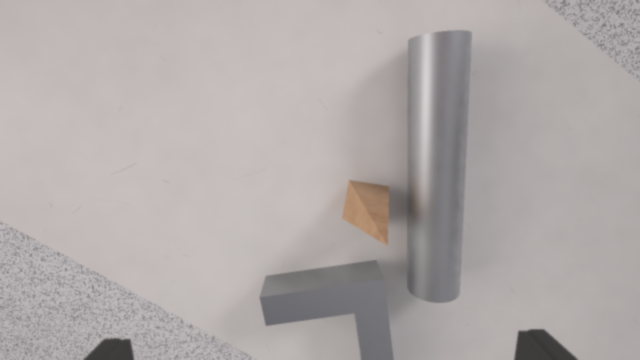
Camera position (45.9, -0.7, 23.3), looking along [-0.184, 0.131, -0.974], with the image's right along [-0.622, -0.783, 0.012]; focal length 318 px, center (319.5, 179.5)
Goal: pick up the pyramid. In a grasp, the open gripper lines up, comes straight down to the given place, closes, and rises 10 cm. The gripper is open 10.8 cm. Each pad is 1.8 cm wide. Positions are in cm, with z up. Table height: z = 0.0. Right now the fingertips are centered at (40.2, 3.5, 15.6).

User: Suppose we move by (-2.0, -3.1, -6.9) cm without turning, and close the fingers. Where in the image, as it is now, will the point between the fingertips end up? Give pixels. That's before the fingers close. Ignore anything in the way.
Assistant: (395, 245)

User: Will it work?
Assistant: No

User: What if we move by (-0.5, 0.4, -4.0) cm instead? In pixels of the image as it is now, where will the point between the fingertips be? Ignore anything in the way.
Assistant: (322, 299)

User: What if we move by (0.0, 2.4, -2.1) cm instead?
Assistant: (272, 350)
